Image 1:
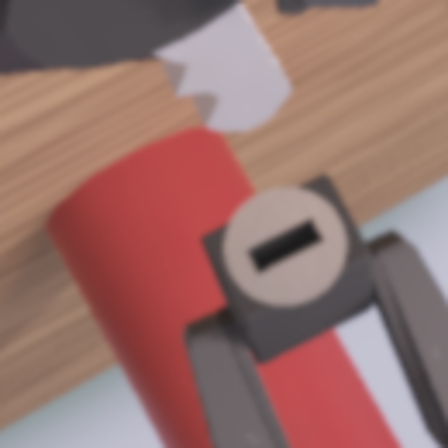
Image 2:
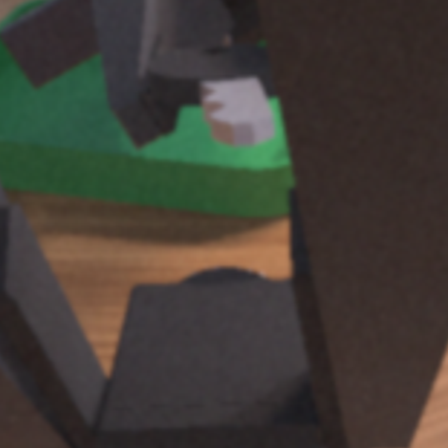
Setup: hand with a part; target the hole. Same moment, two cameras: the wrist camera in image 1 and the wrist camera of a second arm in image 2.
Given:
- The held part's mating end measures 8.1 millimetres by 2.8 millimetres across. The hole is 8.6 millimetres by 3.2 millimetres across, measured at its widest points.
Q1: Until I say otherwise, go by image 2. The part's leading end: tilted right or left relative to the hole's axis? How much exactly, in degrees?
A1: right, 7°

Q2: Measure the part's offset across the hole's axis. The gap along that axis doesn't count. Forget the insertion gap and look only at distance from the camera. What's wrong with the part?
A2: Too close to the camera.

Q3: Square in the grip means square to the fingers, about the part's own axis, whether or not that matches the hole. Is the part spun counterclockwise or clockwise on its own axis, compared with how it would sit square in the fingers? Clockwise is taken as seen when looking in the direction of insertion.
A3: counterclockwise

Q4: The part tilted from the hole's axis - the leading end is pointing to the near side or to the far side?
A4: near side
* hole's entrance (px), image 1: [285, 245]
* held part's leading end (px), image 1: [251, 111]
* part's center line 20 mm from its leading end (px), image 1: [188, 23]
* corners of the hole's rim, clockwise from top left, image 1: [245, 250], [311, 217], [324, 240], [258, 274]
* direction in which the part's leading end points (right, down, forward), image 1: [0.19, 0.34, 0.92]
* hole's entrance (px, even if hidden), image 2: [230, 336]
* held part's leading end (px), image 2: [243, 134]
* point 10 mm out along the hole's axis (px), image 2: [235, 290]
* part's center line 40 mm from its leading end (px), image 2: [216, 61]
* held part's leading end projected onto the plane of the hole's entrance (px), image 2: [220, 320]
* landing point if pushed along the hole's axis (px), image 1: [286, 261]
